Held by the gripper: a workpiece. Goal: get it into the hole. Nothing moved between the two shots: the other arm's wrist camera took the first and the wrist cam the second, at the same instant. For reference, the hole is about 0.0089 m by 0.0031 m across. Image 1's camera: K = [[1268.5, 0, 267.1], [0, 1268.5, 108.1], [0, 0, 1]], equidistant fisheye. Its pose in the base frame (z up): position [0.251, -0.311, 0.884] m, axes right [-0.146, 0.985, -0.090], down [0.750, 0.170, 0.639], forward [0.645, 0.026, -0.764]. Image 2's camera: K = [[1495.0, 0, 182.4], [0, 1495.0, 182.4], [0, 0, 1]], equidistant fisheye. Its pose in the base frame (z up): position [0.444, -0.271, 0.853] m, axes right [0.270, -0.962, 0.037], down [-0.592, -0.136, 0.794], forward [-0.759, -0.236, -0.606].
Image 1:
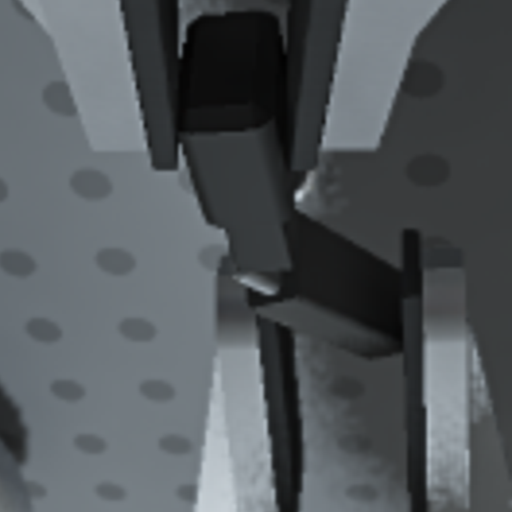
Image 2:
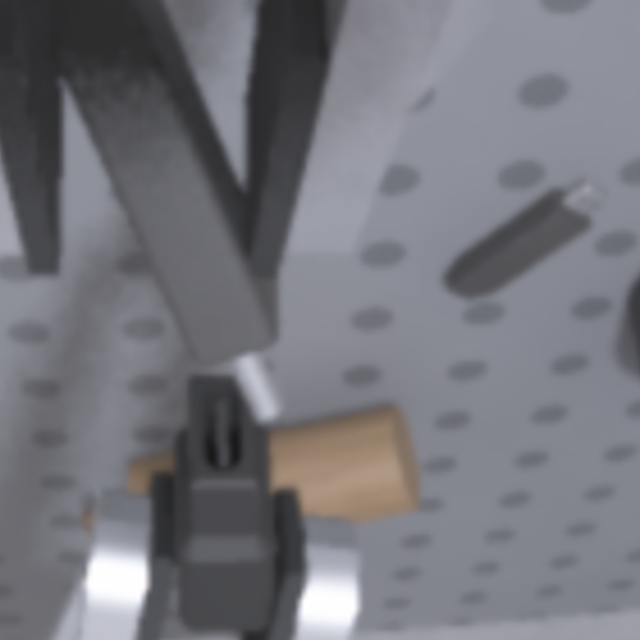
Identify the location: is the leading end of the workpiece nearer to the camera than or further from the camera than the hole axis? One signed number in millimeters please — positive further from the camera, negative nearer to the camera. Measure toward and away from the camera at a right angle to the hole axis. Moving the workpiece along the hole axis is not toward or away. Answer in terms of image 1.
2.0
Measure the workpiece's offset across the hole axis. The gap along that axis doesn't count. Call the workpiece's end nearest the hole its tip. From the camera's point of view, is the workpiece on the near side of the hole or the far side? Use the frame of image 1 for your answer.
The far side.
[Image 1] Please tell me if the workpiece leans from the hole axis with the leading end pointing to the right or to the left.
Left
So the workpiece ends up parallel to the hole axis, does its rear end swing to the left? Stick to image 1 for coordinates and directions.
Yes
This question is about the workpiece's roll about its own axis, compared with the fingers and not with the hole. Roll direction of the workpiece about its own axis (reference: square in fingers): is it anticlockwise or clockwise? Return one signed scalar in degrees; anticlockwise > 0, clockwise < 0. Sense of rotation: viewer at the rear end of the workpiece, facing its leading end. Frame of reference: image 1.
-4
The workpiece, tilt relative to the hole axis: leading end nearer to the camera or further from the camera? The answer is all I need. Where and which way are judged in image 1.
Nearer
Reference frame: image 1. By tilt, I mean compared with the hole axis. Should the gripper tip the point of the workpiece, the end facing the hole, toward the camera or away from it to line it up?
Away from it
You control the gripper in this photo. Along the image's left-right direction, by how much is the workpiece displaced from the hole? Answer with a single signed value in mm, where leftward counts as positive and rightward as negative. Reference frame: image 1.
+3.5 mm
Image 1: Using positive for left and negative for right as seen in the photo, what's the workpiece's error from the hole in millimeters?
+3.5 mm
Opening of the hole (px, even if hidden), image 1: (269,226)
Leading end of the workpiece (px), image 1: (237,241)
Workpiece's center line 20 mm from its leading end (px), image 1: (325,285)
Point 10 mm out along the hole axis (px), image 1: (284,283)
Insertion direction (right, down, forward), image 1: [-0.16, -0.67, -0.72]
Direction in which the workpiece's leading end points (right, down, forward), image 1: [-0.49, -0.34, -0.80]
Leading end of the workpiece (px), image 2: (269,391)
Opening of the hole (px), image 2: (222,426)
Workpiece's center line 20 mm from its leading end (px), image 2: (178,183)
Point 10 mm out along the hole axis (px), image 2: (221,350)
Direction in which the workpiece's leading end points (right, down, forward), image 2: [0.37, 0.84, 0.40]
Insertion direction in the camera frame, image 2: [0.03, 0.71, 0.70]
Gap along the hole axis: 3.4 mm
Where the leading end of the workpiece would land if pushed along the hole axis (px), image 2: (269,416)
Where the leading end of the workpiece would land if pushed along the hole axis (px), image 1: (231,221)
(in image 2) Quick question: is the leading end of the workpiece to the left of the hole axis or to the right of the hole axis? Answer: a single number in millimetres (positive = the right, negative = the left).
3.8
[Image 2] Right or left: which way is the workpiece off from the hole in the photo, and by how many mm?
Right, 3.8 mm
